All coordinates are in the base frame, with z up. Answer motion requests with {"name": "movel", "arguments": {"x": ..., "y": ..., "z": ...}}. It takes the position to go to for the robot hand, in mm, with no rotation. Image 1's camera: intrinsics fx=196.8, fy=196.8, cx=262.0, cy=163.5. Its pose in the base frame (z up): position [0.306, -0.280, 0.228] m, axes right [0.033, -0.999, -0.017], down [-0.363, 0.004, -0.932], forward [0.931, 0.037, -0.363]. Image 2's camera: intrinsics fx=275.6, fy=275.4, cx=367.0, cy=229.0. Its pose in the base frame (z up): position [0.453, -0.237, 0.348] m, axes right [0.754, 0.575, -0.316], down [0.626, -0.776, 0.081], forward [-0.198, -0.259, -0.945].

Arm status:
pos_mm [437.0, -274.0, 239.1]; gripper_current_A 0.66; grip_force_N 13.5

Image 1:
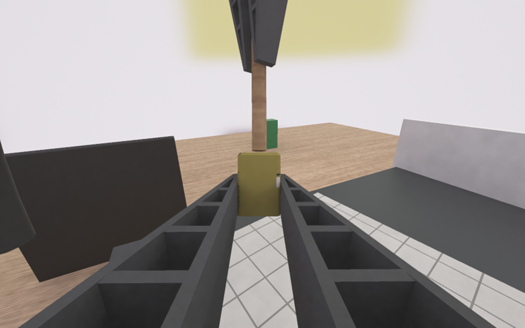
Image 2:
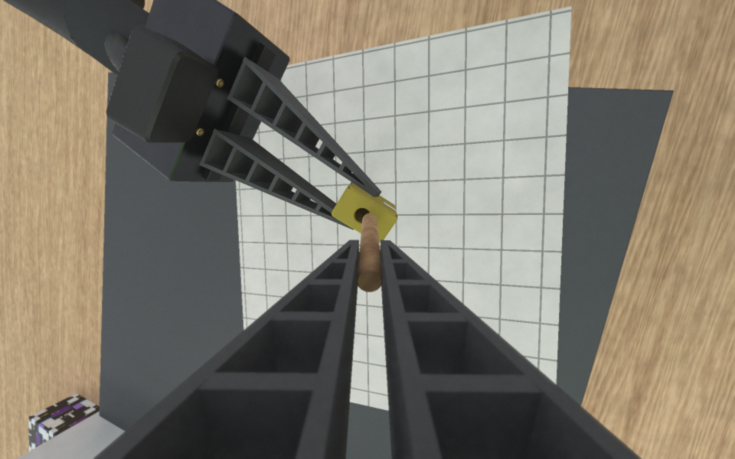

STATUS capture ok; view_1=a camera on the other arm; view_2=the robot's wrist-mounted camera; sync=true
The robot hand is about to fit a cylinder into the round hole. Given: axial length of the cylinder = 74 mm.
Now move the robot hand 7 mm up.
{"name": "movel", "arguments": {"x": 437.0, "y": -274.0, "z": 246.1}}
